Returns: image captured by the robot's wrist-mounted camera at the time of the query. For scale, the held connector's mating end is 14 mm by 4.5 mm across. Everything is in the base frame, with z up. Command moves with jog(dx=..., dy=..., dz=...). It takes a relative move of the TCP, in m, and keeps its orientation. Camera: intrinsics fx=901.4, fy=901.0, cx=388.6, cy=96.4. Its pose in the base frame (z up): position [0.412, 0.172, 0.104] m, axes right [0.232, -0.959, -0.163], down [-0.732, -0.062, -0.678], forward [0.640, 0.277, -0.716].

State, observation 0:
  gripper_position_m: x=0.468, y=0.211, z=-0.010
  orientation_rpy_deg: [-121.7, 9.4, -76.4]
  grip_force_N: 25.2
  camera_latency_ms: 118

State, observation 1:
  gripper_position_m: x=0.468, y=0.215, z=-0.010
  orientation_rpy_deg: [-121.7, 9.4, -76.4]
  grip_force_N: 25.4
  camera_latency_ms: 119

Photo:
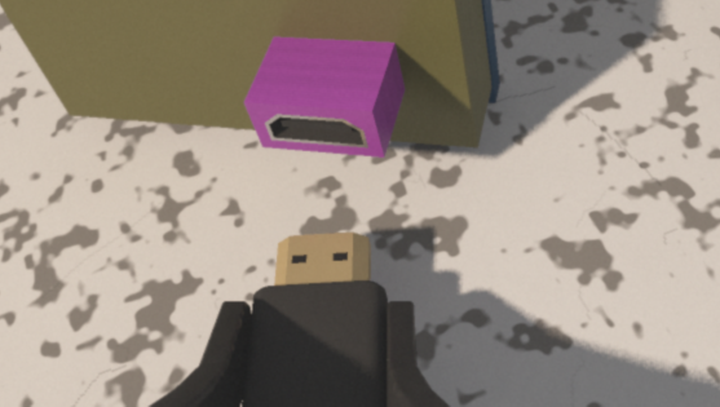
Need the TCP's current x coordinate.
0.468 m
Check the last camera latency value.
119 ms
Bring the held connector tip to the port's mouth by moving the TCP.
jog(dx=0.010, dy=0.001, dz=0.014)
